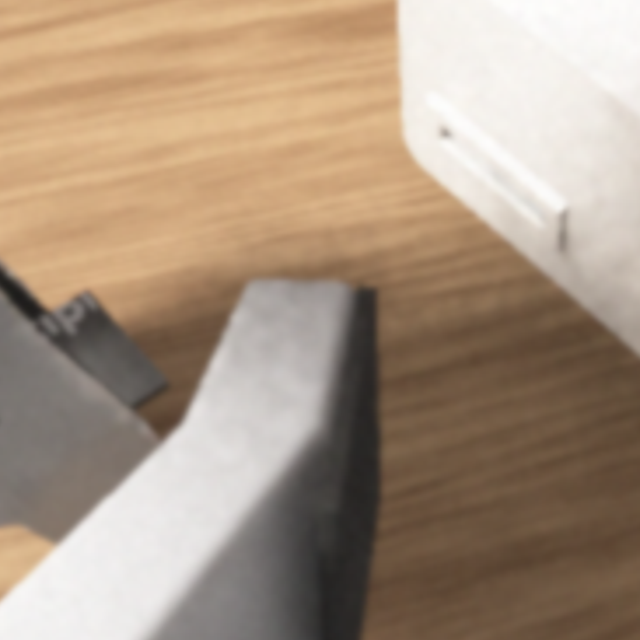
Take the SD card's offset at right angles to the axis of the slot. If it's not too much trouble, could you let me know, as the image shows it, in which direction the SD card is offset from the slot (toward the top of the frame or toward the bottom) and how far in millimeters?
Toward the top of the frame, 12.4 mm

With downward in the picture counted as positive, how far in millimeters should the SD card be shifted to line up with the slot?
+12.4 mm

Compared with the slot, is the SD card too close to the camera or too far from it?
Too far

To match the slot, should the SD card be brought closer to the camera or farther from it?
Closer
